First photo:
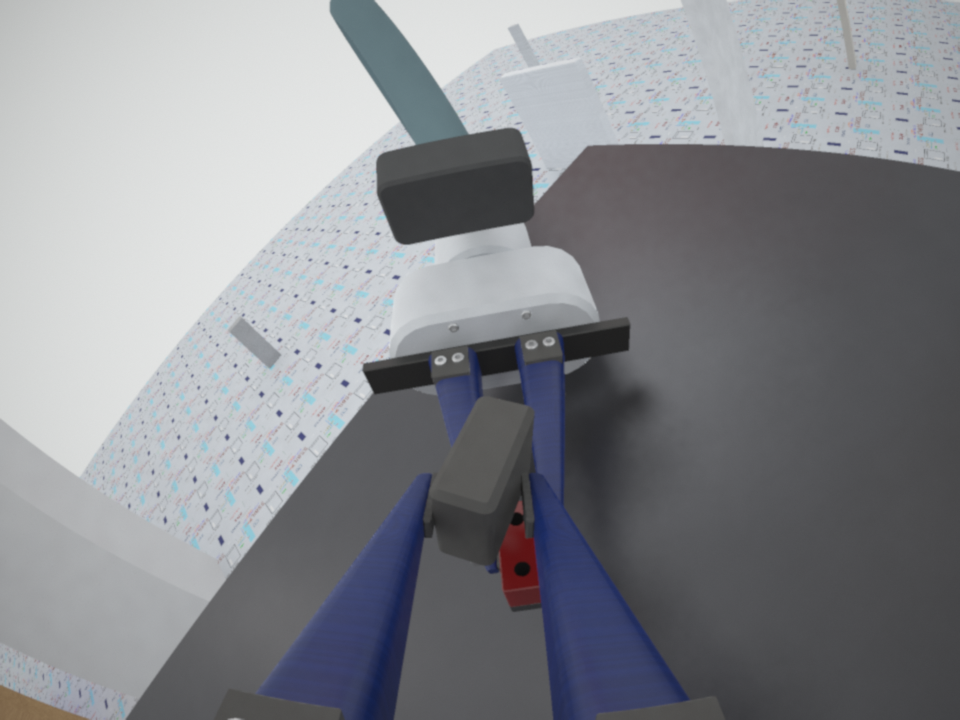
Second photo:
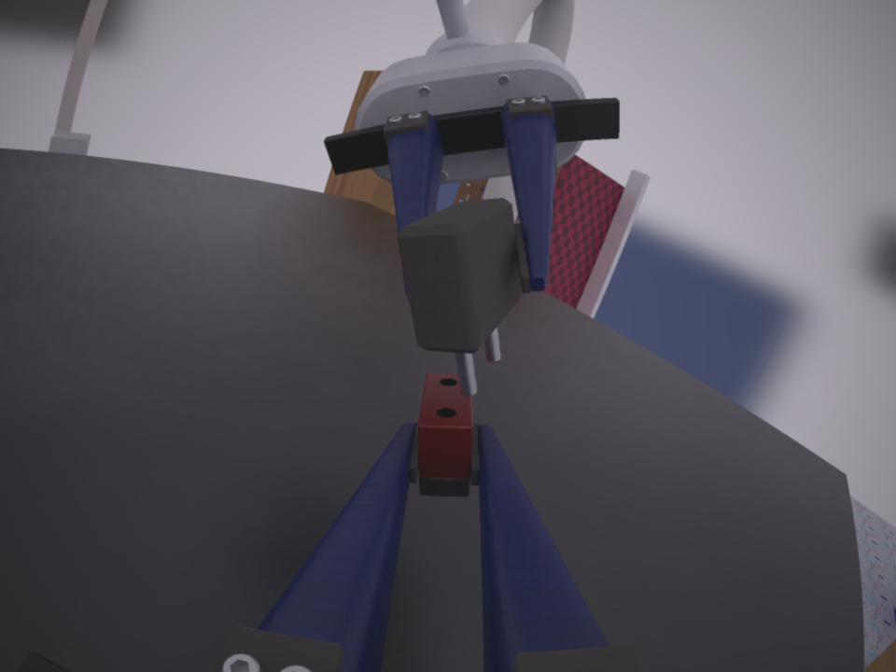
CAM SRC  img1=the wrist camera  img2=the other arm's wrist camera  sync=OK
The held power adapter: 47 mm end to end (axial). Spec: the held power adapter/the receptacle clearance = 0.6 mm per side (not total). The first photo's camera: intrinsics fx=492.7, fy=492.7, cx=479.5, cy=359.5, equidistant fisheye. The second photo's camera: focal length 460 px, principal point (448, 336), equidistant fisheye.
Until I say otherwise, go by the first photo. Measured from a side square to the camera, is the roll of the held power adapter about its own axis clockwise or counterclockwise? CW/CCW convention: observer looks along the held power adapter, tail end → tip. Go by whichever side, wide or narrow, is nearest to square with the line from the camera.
Clockwise

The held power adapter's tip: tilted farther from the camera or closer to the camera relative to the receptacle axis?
Closer

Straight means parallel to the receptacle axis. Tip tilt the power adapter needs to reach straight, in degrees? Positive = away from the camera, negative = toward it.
+2°

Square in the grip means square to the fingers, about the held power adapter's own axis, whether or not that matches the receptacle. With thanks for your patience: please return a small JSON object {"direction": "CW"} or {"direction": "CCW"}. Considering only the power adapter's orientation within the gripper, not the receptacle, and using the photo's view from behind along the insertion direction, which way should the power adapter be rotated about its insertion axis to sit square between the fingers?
{"direction": "CCW"}

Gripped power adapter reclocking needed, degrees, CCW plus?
+19°

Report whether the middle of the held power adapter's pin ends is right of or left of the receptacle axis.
Left

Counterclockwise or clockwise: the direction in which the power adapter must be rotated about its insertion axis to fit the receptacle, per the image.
counterclockwise

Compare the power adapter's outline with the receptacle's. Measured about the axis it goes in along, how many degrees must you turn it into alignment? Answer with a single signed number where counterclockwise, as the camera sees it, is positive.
+23 degrees

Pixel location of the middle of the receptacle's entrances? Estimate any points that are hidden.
(519, 543)

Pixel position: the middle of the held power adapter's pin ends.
(486, 536)

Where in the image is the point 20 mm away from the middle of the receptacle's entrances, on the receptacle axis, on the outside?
(511, 516)

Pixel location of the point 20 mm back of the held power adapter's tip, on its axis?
(486, 503)

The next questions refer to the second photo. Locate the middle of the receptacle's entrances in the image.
(447, 396)

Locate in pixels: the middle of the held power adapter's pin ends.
(482, 375)

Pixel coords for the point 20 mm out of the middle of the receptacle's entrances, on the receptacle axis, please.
(448, 331)

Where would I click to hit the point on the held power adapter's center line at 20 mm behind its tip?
(473, 309)

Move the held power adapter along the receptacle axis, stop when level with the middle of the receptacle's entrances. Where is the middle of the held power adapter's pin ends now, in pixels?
(481, 398)

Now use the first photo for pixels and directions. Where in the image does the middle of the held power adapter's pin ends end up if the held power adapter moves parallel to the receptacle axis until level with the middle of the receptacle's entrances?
(490, 545)
